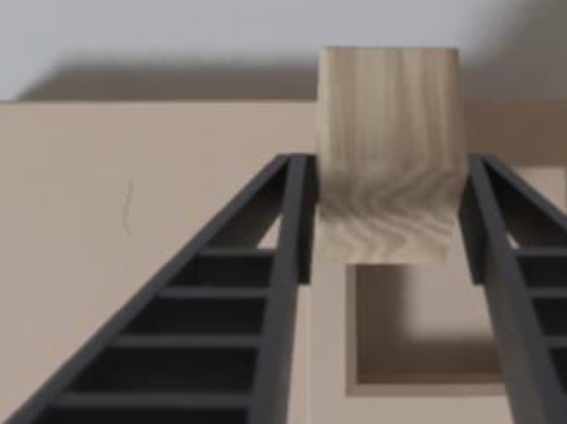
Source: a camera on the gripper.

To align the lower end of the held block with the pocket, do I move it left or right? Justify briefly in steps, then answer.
Tip at (377, 208), pocket at (439, 299)
Gap along the axis ≈ 3.2 mm
Pushed straight in, it lands at (376, 208)
Its miss has a component of 62.1 px left
Scale that way ≈ 8.58 px/mm
Offset = 62.1 / 8.58 = 7.2 mm
Answer: Right

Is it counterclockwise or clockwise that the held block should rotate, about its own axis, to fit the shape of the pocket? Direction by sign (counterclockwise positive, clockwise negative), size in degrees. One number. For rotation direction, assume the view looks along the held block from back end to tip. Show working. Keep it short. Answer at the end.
Across its tip, its midline runs from (320, 207) to (434, 208)
Matched to the pocket, that would run from (320, 207) to (434, 208)
So it's rolled about 0°
Answer: 0

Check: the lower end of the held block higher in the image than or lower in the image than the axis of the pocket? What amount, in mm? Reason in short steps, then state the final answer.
Tip at (377, 208), pocket at (439, 299)
Gap along the axis ≈ 3.2 mm
Pushed straight in, it lands at (376, 208)
Its miss has a component of 91.4 px up in the image
Scale that way ≈ 8.72 px/mm
Offset = 91.4 / 8.72 = 10.5 mm
Answer: Higher, 10.5 mm

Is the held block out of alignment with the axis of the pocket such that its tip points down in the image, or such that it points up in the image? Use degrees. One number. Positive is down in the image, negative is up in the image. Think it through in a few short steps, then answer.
Tip at (377, 208)
20 mm back along its center line: (390, 119)
If it were straight, that would be at (386, 205)
The difference has a component of 86.6 px up in the image
At about 9.98 px/mm, that's 86.6 / 9.98 = 8.7 mm
Its back end leans asin(8.7 / 20) = 26° that way, so its tip points down in the image
Answer: 26

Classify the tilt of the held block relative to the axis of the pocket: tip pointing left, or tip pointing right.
Left

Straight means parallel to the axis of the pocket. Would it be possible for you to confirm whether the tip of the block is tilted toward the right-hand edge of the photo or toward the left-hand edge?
It is tilted toward the left-hand edge.

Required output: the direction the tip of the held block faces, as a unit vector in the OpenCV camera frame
[-0.04, 0.57, 0.82]

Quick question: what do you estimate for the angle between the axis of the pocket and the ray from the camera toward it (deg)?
6°

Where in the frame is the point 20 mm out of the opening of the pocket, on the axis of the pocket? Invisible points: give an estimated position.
(457, 311)

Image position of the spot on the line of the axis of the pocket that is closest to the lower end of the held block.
(441, 301)
